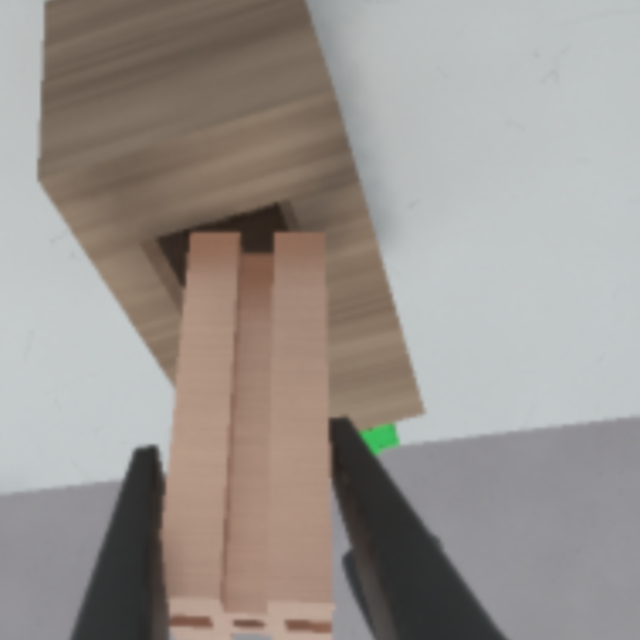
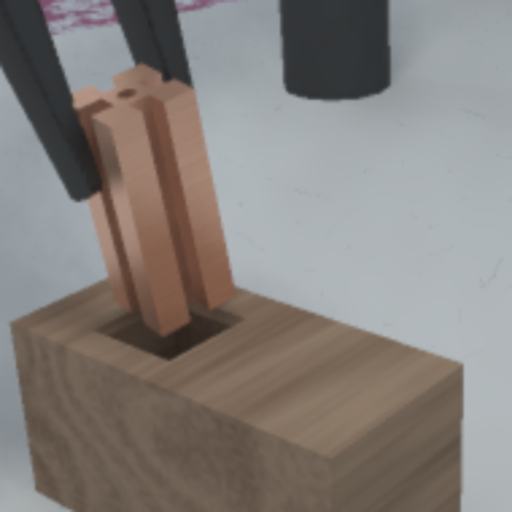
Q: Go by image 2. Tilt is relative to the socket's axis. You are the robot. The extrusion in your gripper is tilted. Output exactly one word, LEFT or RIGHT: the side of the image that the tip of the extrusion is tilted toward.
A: RIGHT
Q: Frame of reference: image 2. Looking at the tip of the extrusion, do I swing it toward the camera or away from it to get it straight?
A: Toward
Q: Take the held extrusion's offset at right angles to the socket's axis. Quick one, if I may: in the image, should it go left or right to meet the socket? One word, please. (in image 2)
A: left
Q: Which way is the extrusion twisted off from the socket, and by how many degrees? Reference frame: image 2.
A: Clockwise, 12°
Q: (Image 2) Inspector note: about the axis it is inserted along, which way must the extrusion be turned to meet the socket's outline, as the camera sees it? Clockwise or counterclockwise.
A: counterclockwise
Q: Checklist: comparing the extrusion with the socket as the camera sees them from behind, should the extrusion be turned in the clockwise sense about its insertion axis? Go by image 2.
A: No
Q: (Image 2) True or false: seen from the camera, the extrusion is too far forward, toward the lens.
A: False
